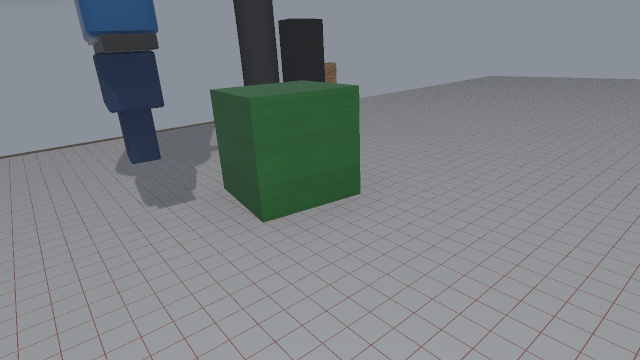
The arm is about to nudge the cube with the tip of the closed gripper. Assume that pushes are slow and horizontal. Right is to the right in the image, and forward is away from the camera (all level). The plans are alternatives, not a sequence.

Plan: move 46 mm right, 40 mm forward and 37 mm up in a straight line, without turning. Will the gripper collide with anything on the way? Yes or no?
Yes

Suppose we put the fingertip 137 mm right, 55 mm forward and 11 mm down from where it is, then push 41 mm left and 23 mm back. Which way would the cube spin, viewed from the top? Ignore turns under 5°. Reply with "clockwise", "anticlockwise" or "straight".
straight

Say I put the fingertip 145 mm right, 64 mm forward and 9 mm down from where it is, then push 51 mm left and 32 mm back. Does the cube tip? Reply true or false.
false

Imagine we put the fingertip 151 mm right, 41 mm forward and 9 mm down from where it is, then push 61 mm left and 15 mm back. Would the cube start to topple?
No

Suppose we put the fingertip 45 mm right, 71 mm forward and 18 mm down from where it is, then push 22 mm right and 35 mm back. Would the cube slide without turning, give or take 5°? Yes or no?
Yes

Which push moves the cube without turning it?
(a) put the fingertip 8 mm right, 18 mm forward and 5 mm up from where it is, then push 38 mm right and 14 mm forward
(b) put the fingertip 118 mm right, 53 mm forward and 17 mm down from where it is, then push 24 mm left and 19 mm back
(b)
